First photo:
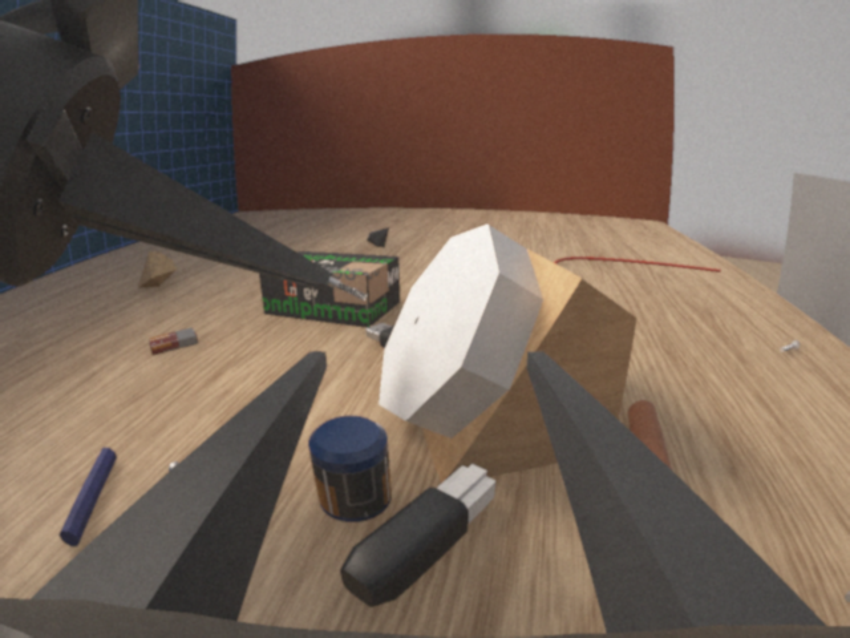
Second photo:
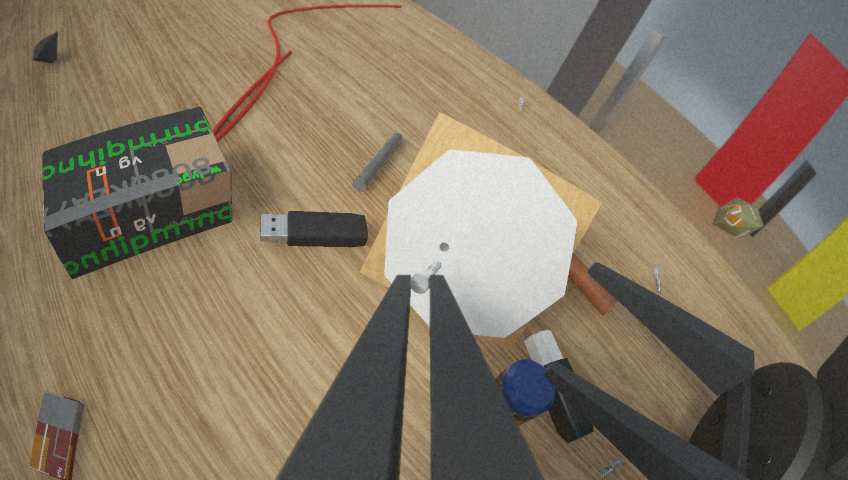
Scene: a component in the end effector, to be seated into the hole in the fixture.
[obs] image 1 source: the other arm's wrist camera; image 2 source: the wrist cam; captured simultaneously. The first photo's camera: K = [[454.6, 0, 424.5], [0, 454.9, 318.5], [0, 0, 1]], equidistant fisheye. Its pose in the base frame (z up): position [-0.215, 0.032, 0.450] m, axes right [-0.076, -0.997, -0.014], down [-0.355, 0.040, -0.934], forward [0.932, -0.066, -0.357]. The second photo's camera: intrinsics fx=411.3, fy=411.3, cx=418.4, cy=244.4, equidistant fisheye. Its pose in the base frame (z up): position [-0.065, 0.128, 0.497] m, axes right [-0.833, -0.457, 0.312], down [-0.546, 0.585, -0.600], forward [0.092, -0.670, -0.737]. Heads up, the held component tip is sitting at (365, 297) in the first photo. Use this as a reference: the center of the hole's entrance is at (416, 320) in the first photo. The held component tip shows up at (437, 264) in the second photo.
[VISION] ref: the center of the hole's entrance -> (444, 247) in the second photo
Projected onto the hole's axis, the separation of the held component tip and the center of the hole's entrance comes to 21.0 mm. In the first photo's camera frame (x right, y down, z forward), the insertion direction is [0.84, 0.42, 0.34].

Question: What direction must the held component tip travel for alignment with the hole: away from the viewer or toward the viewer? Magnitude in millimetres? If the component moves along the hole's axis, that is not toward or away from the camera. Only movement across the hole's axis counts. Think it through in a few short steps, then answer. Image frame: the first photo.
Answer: The first photo: leading end at (365, 297), hole at (416, 320)
The second photo: leading end at (437, 264), hole at (444, 247)
Let g be the gap along the axis, d the offset away from the first photo's camera, and s the offset downward in the first photo
s ≈ 0.7 mm
In the first photo it looks 20.0 mm out along the axis: 0.94 g + 0.33 d = 20.0
In the second photo it looks -0.5 mm across the axis (right is positive): -1.0 d + 0.04 s = -0.5
Solving: g = 21.1 mm, d = 0.5 mm
=> Toward, 0.5 mm

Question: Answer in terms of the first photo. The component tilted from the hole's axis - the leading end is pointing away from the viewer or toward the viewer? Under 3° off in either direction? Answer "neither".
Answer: Toward

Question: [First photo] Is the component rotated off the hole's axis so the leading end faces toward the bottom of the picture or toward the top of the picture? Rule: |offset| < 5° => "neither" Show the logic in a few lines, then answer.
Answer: Leading end at (365, 297)
10 mm back along its center line: (340, 285)
If it were straight, that would be at (340, 285)
The difference has a component of 0.8 px toward the bottom of the picture
At about 2.84 px/mm, that's 0.8 / 2.84 = 0.3 mm
Its tail end leans asin(0.3 / 10) = 2° that way, so its leading end points toward the top of the picture
=> neither
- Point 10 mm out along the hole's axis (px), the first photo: (393, 308)
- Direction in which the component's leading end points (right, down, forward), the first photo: [0.89, 0.41, 0.19]
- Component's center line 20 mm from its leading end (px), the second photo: (419, 284)
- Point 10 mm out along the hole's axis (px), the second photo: (442, 254)
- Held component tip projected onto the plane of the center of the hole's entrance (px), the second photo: (442, 248)
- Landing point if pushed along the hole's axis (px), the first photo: (415, 322)

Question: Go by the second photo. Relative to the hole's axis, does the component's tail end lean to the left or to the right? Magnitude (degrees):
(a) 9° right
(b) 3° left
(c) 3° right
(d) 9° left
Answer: d

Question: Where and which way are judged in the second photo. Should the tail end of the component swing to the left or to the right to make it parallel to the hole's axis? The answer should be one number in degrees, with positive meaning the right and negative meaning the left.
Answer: 9
